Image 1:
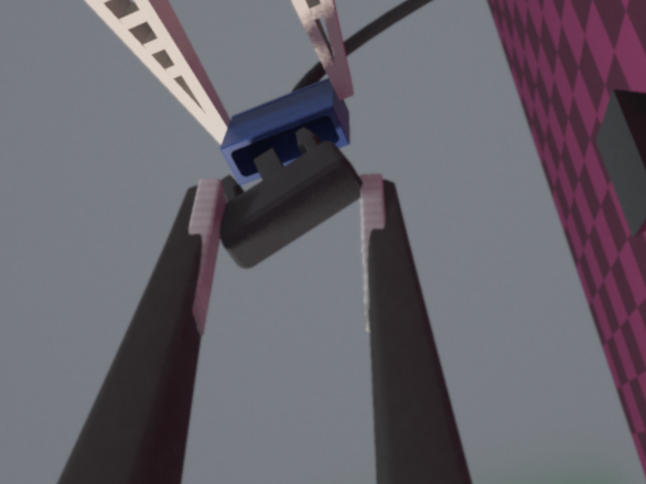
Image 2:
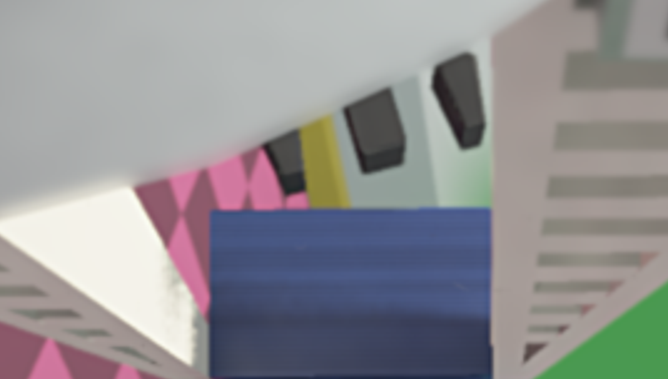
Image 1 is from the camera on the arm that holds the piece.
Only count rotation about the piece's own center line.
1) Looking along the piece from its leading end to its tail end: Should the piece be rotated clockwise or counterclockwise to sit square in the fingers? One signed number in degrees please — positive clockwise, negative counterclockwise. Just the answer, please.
-27.5
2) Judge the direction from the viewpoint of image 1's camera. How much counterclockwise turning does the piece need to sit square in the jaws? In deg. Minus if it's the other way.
-27.5
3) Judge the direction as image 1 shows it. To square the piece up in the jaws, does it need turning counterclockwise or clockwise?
Clockwise
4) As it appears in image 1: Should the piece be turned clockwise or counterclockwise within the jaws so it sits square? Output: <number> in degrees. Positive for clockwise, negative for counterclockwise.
27.5
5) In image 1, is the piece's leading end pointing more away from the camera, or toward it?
Away
